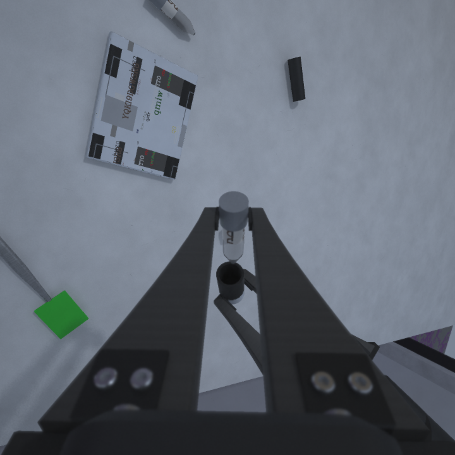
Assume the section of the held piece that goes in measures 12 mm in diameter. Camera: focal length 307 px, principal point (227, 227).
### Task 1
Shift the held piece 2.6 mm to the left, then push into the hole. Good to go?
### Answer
Not yet. Swing the held piece's back end 3° to the left and 7° nearer to the camera, pivoting on its leading end. Then make that move, and slide it straight in.
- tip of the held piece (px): (233, 261)
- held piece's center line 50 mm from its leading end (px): (233, 203)
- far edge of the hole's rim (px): (229, 263)
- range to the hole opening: 20.2 cm
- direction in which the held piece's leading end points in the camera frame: [0.01, 0.65, 0.76]
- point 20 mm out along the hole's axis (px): (228, 259)
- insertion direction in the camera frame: [0.05, 0.55, 0.83]
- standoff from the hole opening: 17.3 mm
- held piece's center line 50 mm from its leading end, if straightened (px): (229, 213)
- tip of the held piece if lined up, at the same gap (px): (228, 261)
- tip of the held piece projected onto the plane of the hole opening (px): (234, 273)
